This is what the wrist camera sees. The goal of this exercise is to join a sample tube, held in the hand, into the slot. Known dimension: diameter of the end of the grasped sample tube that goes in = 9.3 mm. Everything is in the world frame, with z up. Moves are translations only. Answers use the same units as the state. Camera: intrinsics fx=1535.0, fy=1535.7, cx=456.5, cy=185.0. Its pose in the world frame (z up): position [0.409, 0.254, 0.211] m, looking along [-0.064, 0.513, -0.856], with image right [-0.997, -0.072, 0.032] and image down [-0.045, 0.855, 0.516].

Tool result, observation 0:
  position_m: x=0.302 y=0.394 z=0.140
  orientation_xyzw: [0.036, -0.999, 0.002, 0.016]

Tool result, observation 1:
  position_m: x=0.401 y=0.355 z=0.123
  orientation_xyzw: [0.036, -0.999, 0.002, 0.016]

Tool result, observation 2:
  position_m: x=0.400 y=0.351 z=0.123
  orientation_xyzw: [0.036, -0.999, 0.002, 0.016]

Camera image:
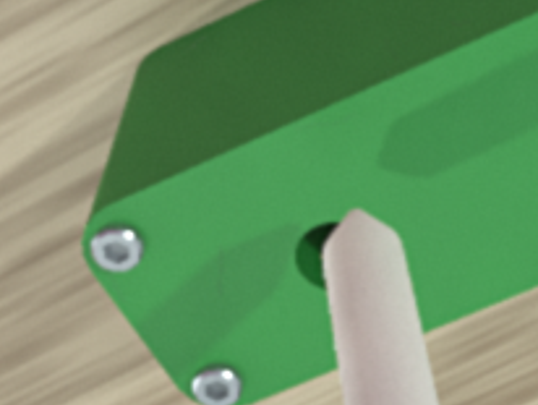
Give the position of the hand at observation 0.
x=0.302 y=0.394 z=0.140
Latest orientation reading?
[0.036, -0.999, 0.002, 0.016]
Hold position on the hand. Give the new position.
x=0.400 y=0.351 z=0.123
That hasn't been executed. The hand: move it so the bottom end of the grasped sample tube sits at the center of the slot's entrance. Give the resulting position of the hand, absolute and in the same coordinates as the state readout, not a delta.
x=0.402 y=0.363 z=0.114
